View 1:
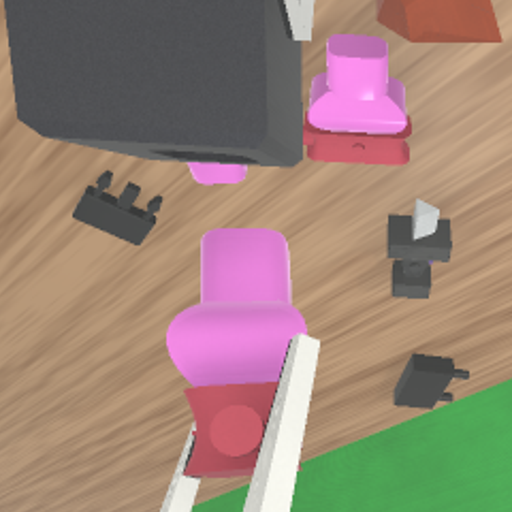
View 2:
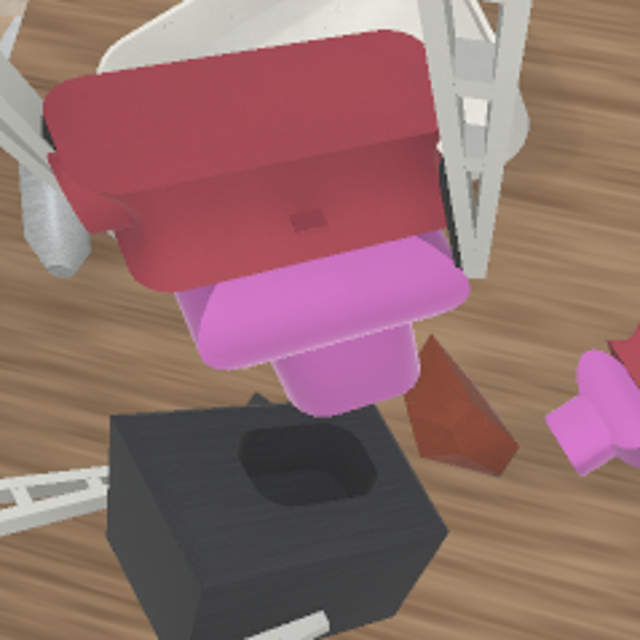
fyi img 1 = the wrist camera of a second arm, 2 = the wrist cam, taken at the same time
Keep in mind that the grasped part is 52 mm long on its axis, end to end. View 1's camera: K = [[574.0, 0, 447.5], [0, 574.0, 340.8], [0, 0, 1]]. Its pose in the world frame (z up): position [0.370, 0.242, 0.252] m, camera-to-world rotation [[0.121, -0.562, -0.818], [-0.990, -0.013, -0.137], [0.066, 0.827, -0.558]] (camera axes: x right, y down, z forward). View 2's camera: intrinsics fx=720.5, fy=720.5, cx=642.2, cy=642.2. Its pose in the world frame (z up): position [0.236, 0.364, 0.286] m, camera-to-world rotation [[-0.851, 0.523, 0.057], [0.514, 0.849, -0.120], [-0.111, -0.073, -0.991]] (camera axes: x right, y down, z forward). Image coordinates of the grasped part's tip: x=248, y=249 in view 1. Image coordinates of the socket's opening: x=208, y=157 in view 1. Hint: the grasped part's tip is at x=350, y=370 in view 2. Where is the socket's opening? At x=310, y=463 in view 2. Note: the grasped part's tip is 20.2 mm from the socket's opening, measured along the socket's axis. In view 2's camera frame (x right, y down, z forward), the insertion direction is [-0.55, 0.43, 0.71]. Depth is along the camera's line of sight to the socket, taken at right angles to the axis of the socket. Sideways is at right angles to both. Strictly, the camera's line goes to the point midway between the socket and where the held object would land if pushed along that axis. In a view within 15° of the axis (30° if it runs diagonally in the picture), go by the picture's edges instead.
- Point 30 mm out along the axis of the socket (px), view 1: x=214, y=293
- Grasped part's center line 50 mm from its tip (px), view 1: x=252, y=462
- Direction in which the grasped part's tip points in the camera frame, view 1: [-0.10, -0.97, 0.22]
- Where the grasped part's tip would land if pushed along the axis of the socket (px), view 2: x=326, y=435
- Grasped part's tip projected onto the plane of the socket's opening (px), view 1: x=245, y=161
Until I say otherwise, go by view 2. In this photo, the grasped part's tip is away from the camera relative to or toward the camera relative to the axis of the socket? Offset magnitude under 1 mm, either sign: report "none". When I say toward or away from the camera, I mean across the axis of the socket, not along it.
Away
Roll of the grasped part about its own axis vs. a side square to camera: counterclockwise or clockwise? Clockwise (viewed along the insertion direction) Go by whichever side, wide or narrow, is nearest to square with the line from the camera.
Counterclockwise
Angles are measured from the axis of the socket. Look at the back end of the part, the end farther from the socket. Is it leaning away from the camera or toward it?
Toward it
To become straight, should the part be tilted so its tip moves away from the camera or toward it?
It should be tilted so its tip moves toward the camera.
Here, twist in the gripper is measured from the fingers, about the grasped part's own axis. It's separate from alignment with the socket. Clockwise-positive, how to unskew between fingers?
+26°
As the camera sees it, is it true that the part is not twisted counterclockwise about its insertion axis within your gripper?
No
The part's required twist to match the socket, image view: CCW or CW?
CCW
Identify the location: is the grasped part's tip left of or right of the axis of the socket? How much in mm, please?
Right, 1.0 mm
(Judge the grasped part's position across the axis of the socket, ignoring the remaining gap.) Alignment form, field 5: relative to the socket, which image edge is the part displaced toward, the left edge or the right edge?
Right edge
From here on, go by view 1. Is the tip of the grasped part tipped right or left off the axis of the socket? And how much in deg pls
Right, 1°
